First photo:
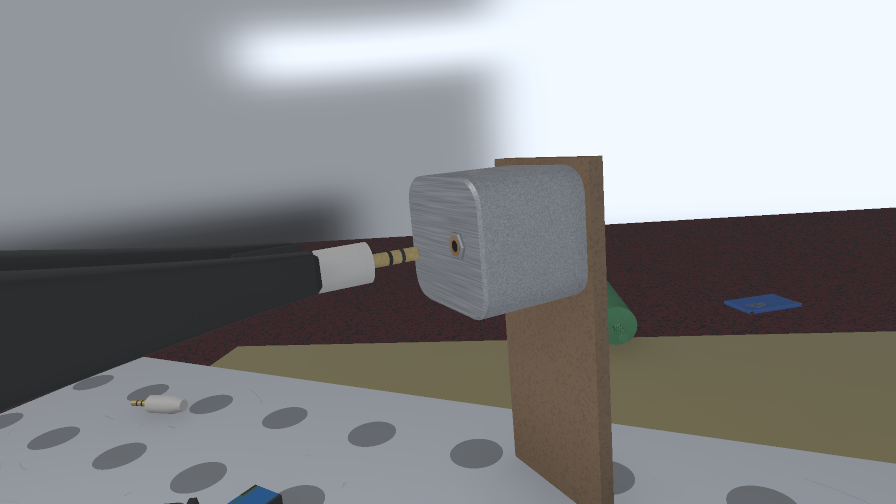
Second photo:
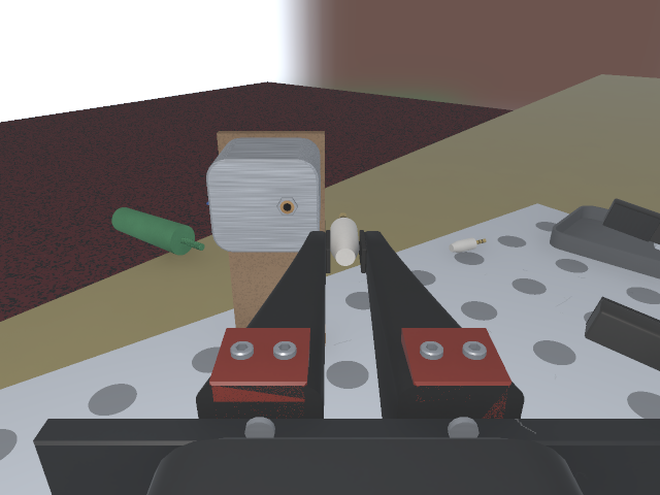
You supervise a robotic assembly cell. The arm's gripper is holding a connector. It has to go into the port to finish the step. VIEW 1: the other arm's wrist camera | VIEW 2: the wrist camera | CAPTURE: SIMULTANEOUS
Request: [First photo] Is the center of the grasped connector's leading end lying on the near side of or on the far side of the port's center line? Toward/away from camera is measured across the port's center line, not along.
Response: near side
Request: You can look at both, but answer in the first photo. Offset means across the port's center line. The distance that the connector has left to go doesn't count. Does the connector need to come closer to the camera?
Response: No.
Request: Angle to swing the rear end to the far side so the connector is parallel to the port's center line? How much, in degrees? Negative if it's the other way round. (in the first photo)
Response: 0
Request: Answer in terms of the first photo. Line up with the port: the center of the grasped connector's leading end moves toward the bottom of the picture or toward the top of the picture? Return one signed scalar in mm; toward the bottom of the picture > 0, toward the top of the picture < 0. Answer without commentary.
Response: 0
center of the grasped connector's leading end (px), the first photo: (417, 252)
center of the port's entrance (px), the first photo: (454, 246)
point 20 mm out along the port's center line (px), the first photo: (397, 256)
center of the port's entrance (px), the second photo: (287, 207)
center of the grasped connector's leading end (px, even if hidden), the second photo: (342, 216)
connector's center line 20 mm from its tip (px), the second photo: (344, 236)
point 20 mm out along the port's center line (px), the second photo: (283, 224)
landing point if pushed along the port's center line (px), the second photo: (341, 195)
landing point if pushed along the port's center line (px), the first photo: (495, 238)
